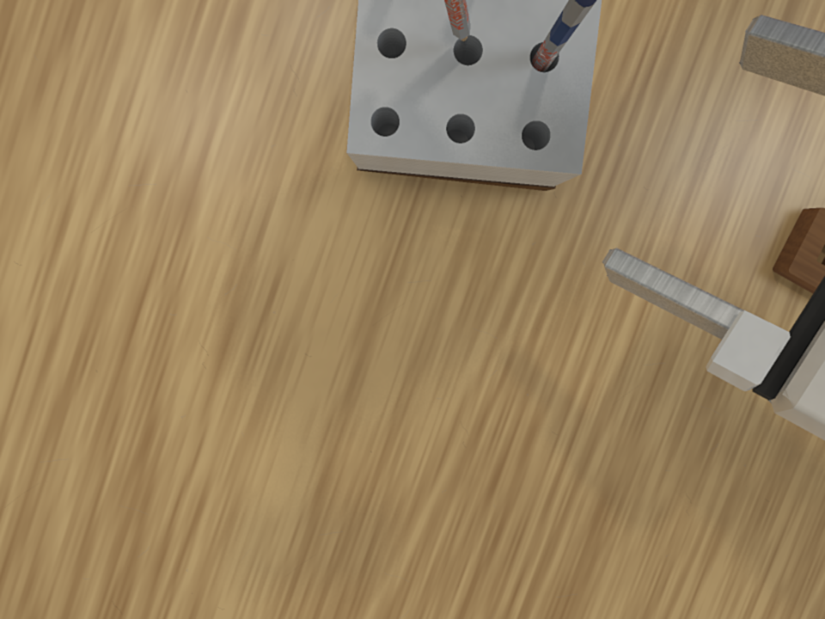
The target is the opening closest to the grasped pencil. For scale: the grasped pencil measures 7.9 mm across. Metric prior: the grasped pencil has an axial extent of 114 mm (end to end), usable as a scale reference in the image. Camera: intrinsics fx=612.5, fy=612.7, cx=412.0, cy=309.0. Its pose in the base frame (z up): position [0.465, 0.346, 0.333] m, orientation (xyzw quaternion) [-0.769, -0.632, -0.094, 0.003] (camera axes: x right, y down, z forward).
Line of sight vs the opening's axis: 18°
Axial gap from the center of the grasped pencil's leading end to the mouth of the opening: 5.4 mm

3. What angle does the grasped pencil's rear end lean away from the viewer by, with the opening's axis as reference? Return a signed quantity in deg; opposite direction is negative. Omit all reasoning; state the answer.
+3

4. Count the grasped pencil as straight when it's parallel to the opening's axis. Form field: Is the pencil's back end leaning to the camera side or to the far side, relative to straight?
The back end leans 3° to the far side.

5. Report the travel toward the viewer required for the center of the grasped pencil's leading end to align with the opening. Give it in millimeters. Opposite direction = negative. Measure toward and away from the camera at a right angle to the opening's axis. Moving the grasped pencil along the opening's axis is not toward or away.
+1.7

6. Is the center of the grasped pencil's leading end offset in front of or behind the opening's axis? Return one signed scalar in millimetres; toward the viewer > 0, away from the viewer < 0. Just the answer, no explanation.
-1.7

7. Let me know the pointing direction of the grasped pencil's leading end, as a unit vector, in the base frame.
[0.16, 0.30, -0.94]
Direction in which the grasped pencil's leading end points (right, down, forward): [0.18, -0.01, 0.98]

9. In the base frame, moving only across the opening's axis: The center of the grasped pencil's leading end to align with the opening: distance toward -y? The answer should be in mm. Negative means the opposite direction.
-1.6
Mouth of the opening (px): (468, 50)

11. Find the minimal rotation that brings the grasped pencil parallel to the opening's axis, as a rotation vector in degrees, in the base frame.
[-9, 7, 1]
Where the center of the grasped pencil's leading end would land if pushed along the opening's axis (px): (463, 44)
